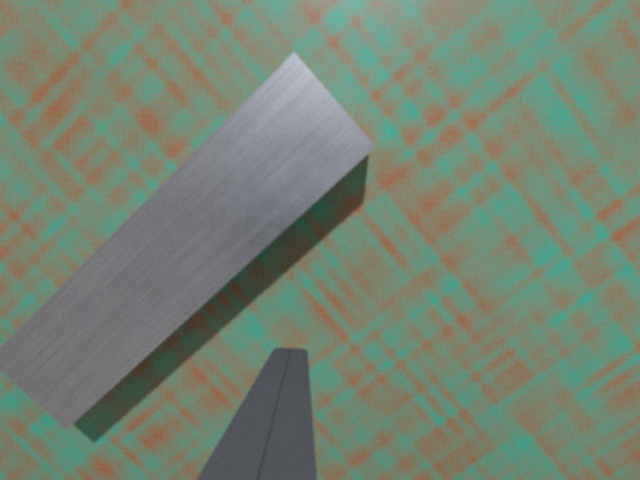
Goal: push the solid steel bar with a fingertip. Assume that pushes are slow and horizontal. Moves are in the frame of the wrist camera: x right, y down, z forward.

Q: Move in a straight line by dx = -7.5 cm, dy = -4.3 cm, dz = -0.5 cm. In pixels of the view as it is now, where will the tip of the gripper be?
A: (44, 218)

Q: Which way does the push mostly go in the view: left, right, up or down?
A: left

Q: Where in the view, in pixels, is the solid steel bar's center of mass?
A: (179, 255)

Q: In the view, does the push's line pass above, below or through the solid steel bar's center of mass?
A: Below it

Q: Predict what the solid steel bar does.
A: It slides, and turns clockwise by about 40° (seen from above).

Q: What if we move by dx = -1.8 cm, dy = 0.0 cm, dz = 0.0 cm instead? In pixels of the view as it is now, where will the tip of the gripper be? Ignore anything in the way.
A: (234, 353)

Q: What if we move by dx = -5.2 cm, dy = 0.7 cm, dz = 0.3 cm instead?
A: (135, 370)

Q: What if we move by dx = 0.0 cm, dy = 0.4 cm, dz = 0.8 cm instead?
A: (293, 355)

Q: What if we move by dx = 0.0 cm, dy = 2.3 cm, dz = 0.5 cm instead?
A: (292, 416)
